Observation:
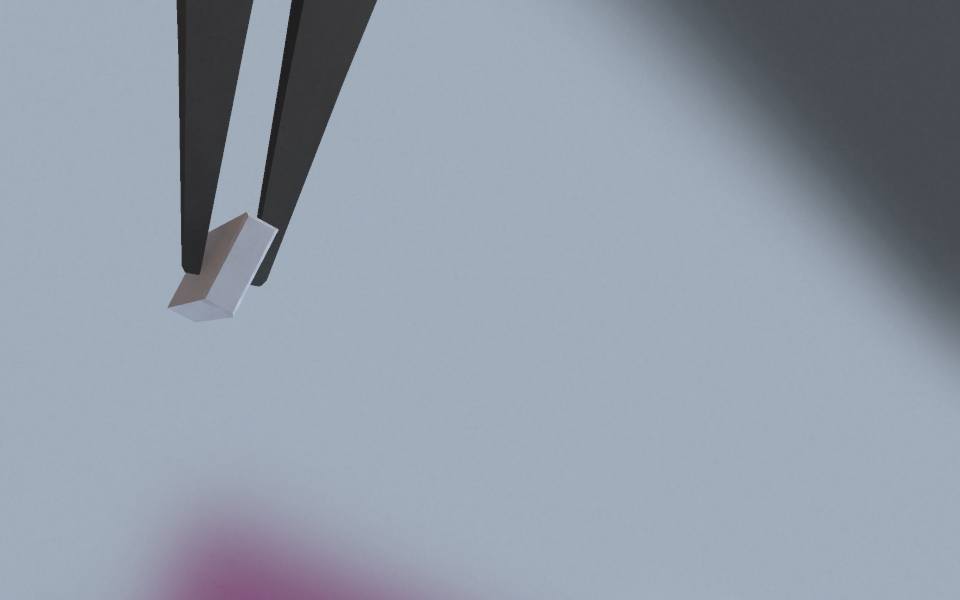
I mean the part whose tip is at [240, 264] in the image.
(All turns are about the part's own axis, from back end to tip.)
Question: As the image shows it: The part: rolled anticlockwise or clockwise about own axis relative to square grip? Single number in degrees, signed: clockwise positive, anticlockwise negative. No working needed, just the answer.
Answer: 17
